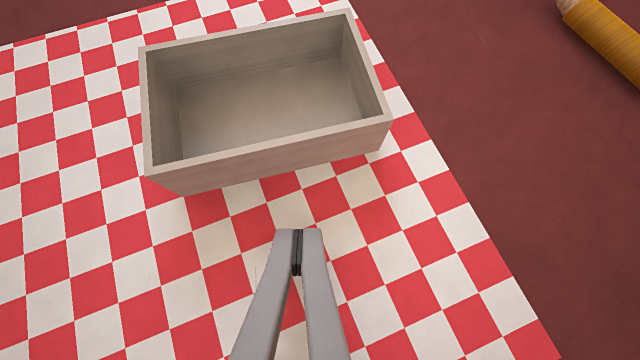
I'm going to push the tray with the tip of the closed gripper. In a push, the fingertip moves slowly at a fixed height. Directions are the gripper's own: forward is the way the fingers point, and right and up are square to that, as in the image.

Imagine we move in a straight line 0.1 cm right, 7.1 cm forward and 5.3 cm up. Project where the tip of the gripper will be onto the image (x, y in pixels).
(301, 90)

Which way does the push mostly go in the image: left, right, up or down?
up

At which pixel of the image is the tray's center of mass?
(267, 107)

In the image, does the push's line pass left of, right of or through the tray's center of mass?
Right of it

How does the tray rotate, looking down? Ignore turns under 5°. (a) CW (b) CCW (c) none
b
